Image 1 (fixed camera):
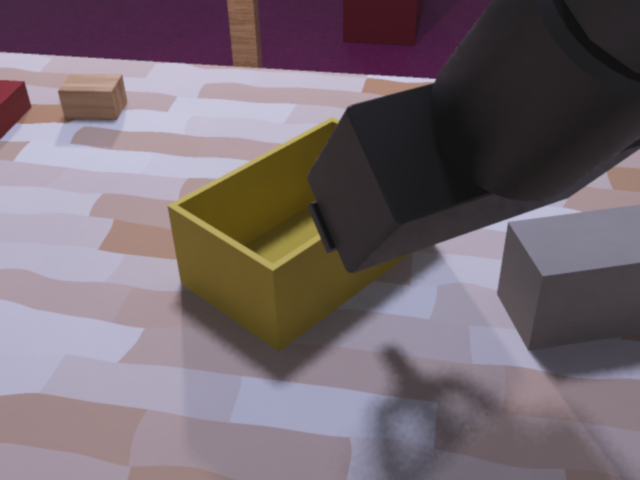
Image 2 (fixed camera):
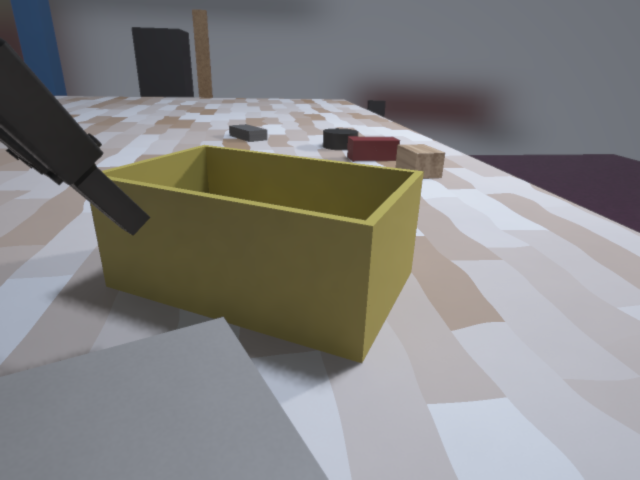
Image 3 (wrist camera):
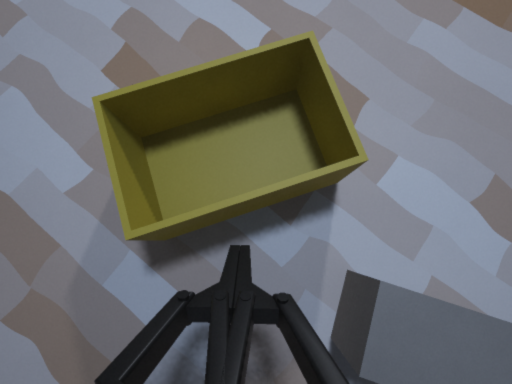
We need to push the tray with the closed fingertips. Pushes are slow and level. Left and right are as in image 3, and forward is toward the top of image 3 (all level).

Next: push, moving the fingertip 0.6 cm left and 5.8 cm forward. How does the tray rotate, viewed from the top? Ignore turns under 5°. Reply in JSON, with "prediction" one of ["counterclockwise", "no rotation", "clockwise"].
{"prediction": "no rotation"}
